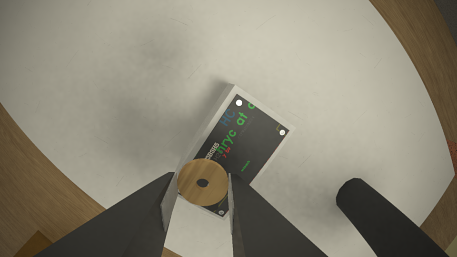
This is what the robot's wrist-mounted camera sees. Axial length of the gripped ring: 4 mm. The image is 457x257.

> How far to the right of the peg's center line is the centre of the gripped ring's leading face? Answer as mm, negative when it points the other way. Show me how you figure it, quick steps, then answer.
Leading end at (203, 181), peg at (213, 206)
Gap along the axis ≈ 4.3 mm
Pushed straight on, it lands at (203, 178)
Its miss has a component of 11.8 px to the left
Scale that way ≈ 1.43 px/mm
Offset = 11.8 / 1.43 = 8.3 mm
Answer: -8.3
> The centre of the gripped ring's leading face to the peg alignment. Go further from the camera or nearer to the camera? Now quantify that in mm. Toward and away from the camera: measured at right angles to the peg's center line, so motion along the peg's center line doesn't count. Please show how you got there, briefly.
Leading end at (203, 181), peg at (213, 206)
Gap along the axis ≈ 4.3 mm
Pushed straight on, it lands at (203, 178)
Its miss has a component of 27.0 px nearer to the camera
Scale that way ≈ 1.21 px/mm
Offset = 27.0 / 1.21 = 22.3 mm
Answer: 22.3 mm further
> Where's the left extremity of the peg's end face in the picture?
(207, 206)
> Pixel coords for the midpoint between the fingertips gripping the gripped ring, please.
(202, 184)
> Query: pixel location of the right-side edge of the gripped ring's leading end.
(228, 183)
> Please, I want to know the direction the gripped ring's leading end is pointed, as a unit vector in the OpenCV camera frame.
[-0.04, -0.25, 0.97]
